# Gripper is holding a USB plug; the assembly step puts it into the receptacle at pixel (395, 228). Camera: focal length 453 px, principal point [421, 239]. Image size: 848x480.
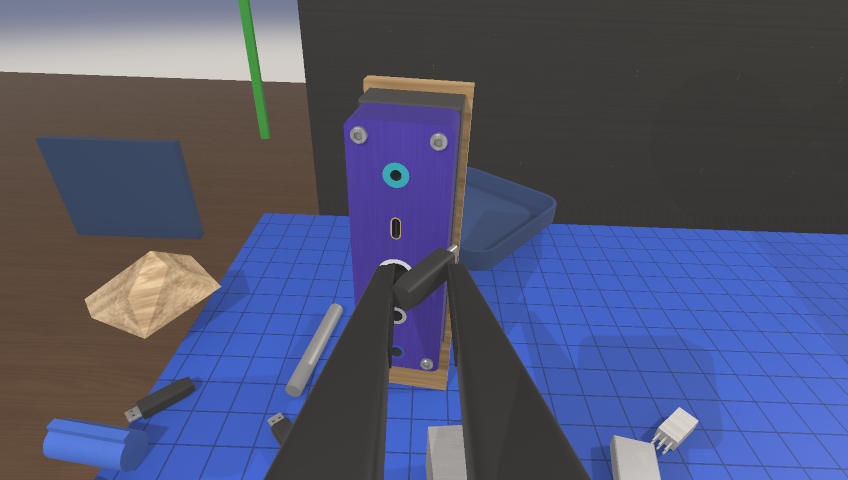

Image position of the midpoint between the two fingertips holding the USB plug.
[421, 272]

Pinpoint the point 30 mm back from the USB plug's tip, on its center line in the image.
[411, 289]

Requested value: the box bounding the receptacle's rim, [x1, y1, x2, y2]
[391, 218, 399, 238]

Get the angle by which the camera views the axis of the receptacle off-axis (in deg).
33 degrees

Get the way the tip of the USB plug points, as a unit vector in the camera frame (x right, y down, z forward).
[0.55, -0.39, 0.74]

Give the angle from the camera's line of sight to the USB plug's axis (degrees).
40 degrees

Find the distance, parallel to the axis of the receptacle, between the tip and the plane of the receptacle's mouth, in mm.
2.0 mm

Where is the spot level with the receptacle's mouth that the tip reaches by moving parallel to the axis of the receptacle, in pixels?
[455, 250]

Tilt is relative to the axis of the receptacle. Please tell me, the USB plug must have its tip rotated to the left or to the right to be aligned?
To the left.

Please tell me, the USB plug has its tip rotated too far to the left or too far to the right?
Too far to the right.

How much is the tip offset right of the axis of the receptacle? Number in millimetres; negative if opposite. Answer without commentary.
24.7

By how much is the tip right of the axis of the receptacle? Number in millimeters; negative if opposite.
24.7

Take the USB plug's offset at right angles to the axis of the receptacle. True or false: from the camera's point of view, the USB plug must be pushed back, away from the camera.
False

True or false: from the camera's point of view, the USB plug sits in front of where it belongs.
False
